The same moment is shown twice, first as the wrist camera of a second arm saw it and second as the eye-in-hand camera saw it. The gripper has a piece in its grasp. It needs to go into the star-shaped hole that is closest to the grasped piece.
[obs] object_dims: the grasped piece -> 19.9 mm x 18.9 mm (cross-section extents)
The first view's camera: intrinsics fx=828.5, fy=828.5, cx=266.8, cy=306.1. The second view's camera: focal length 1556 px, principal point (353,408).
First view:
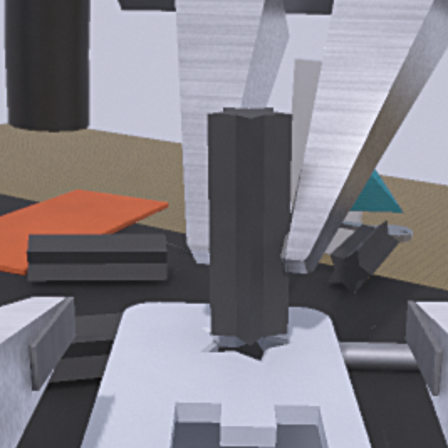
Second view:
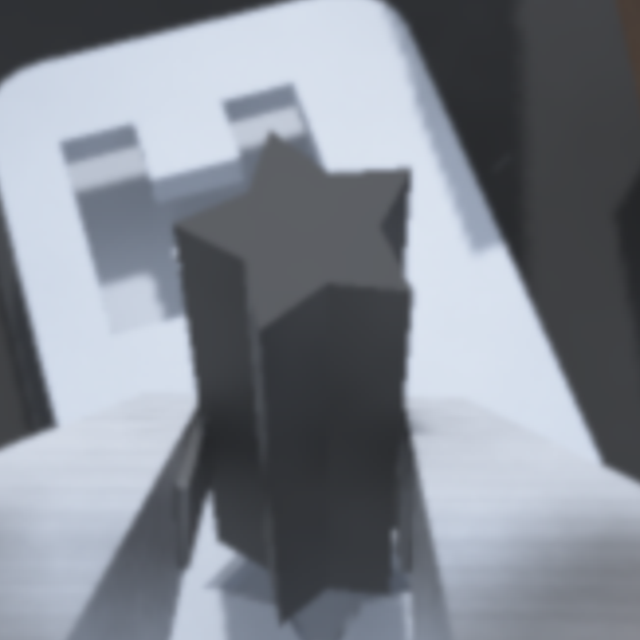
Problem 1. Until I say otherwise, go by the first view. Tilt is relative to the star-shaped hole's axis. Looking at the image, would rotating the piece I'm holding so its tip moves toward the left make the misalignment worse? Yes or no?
No

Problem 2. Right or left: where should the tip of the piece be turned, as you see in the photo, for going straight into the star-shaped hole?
left

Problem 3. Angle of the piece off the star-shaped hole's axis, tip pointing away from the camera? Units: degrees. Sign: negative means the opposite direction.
0.1

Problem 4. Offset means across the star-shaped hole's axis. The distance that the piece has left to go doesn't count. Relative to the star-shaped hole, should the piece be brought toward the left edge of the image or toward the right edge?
It should be brought toward the left edge.

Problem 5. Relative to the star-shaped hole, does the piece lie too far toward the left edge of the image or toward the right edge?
It lies too far toward the right edge.

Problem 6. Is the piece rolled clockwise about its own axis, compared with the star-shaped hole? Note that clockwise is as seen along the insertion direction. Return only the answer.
yes

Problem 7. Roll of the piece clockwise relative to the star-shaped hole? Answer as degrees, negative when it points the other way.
17.8
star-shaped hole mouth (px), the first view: (244,340)
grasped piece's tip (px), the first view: (248,329)
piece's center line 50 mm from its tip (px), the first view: (249,136)
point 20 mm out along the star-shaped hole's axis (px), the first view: (247,268)
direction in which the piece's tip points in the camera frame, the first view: [-0.01, 0.93, 0.36]
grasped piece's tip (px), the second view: (312,543)
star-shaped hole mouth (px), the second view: (323,553)
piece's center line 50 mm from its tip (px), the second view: (306,269)
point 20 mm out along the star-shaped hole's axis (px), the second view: (314,467)
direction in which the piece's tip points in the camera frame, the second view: [-0.01, 0.52, 0.85]
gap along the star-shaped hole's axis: 3.1 mm
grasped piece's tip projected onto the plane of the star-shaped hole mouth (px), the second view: (313,555)
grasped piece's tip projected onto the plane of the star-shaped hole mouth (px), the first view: (248,340)

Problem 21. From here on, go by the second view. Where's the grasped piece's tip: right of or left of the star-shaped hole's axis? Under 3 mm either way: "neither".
neither
